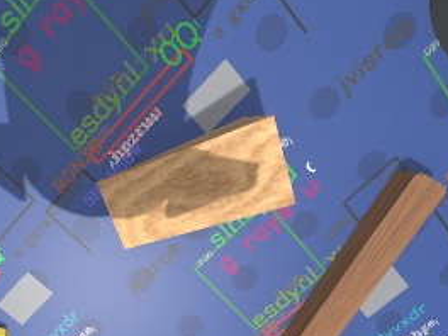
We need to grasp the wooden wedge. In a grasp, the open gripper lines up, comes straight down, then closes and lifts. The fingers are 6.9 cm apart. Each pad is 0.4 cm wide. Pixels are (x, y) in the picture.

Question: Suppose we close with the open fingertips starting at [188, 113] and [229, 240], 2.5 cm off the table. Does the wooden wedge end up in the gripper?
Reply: Yes
